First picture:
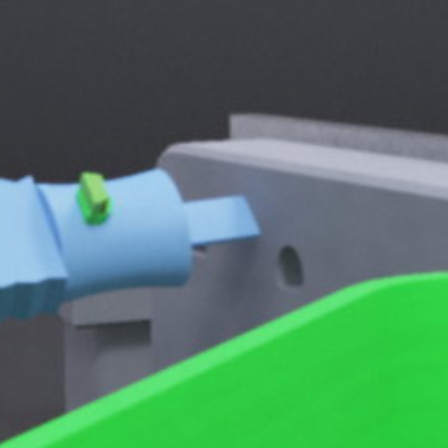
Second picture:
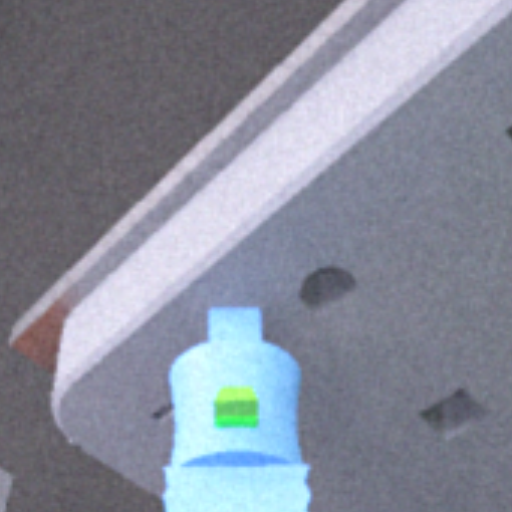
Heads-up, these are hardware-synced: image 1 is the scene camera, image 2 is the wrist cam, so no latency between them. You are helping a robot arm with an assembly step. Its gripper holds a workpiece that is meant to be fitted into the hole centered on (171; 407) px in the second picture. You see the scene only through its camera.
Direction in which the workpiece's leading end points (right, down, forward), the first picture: [0.89, -0.09, 0.45]
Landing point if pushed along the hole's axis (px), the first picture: x=252, y=216

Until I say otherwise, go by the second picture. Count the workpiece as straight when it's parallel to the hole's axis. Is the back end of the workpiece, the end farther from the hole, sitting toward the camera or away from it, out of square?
Away from it
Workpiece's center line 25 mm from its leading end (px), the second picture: x=236, y=474
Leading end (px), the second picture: x=234, y=311

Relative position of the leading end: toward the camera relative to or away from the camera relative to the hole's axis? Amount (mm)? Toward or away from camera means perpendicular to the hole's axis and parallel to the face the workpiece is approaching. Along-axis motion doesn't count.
Toward, 17.3 mm

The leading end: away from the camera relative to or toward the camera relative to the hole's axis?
Toward
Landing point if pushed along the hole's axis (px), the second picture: x=234, y=310
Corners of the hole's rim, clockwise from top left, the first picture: x=185, y=239, x=204, y=245, x=205, y=255, x=185, y=249
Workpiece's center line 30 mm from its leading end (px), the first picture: x=16, y=248
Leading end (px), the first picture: x=250, y=216

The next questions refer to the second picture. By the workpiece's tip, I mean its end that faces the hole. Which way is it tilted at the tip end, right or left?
left

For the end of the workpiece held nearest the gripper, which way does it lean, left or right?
right

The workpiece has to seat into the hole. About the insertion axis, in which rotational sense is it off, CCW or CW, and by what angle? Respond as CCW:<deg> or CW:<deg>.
CW:44
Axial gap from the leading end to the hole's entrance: 0.2 mm
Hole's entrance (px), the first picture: x=194, y=247

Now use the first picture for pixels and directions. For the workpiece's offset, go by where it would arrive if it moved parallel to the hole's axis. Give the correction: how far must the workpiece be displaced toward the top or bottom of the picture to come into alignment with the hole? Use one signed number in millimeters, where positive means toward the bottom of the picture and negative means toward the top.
+3.3 mm

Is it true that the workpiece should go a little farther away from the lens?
Yes

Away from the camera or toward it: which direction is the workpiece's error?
Toward the camera.
